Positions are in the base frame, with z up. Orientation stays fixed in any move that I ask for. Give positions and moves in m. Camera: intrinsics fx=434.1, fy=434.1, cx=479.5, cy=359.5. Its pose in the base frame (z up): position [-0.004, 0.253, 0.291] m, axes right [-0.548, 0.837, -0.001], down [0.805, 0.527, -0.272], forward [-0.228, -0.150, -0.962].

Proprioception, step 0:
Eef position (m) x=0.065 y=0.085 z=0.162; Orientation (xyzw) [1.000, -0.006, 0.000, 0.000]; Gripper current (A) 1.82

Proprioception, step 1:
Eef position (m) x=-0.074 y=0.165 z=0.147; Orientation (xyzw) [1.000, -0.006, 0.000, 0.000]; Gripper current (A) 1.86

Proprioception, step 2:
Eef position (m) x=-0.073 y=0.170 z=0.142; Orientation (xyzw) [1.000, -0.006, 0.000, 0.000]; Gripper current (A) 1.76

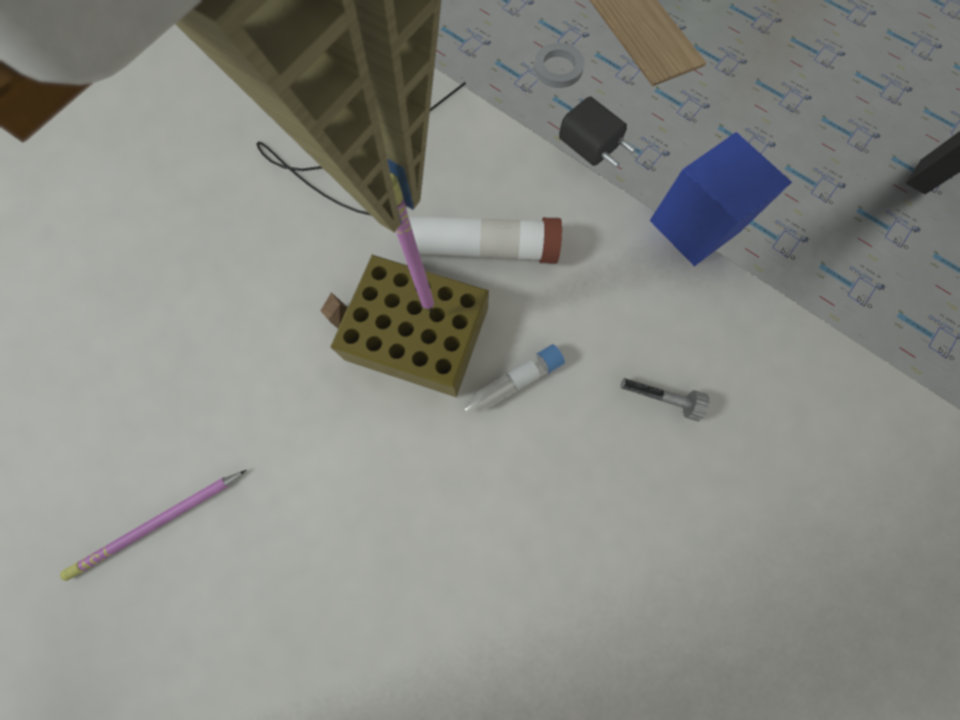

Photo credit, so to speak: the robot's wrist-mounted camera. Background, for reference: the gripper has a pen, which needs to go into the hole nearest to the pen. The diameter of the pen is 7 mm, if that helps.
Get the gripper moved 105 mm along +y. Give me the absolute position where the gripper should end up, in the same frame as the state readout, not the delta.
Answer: x=-0.073 y=0.275 z=0.142

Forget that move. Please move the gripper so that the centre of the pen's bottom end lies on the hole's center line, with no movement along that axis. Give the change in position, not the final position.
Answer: x=-0.003 y=0.001 z=0.000

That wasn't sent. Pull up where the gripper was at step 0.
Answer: x=0.065 y=0.085 z=0.162
